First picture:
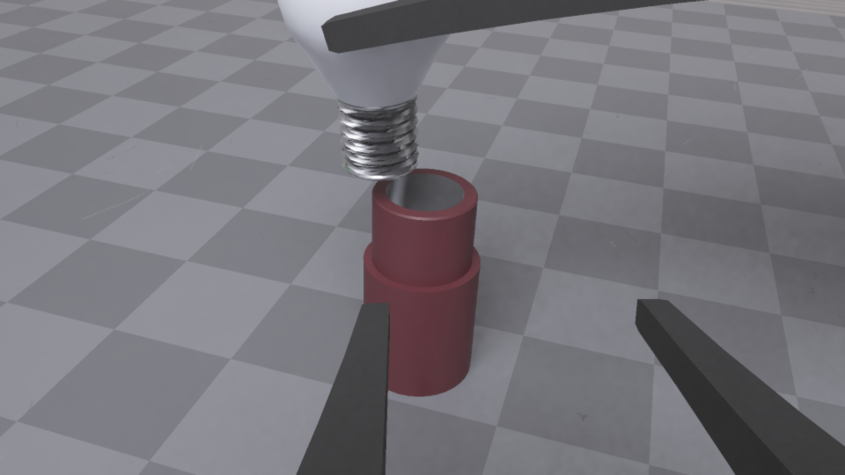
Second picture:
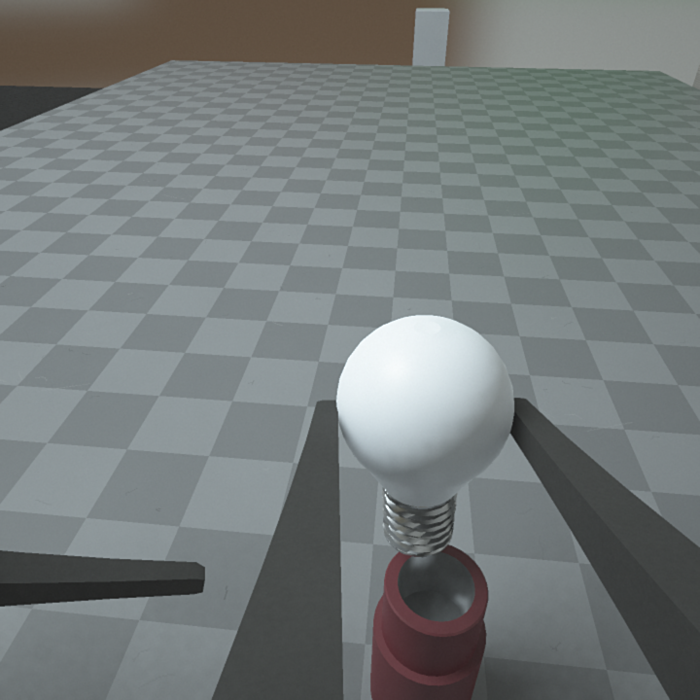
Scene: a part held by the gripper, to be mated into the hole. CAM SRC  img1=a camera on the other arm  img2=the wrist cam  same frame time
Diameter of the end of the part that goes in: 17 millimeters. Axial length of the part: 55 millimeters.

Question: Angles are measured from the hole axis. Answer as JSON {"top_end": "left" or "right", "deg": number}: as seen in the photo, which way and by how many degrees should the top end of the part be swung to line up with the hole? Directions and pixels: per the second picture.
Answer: {"top_end": "right", "deg": 2.7}

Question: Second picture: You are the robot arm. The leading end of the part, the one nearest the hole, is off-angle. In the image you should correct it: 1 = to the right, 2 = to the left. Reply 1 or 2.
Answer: 2

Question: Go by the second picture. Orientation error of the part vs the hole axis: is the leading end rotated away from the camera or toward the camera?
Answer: toward

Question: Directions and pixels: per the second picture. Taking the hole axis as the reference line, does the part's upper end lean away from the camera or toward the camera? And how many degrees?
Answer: away, 2.4°

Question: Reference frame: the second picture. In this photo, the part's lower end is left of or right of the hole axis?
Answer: left

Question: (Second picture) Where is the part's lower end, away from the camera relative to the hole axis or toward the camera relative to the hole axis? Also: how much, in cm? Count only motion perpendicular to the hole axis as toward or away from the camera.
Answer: away, 0.83 cm
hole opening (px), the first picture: (425, 191)
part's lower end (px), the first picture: (380, 164)
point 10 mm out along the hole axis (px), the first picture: (427, 151)
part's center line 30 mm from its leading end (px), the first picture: (372, 27)
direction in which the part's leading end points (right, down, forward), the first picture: [0.02, 0.83, 0.56]
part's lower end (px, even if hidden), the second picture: (417, 529)
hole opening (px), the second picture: (436, 584)
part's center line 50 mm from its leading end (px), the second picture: (426, 352)
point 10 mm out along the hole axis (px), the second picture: (440, 558)
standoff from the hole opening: 0.75 cm
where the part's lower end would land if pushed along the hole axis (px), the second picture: (415, 549)
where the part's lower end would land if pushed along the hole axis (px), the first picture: (380, 194)
